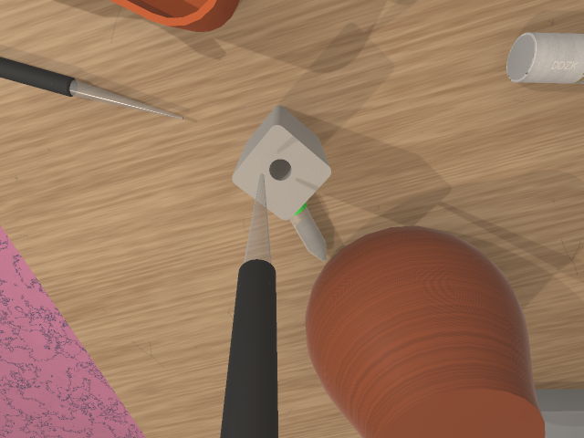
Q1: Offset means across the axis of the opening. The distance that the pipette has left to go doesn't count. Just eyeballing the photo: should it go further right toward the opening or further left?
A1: It should go further right.

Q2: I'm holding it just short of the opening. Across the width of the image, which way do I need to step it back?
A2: To the right.

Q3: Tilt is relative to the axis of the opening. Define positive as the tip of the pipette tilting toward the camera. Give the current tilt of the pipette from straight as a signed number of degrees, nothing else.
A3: 8.4

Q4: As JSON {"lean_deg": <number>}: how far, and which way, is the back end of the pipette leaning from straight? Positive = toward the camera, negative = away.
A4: {"lean_deg": -8.4}

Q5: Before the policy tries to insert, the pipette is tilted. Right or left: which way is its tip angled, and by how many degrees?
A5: Left, 2.8 degrees

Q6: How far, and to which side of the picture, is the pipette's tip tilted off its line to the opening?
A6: 2.8° to the left
